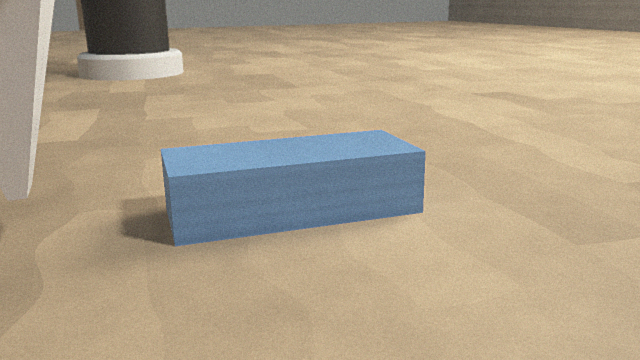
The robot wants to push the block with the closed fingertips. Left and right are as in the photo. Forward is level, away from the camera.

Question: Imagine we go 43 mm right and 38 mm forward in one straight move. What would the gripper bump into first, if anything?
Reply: The block
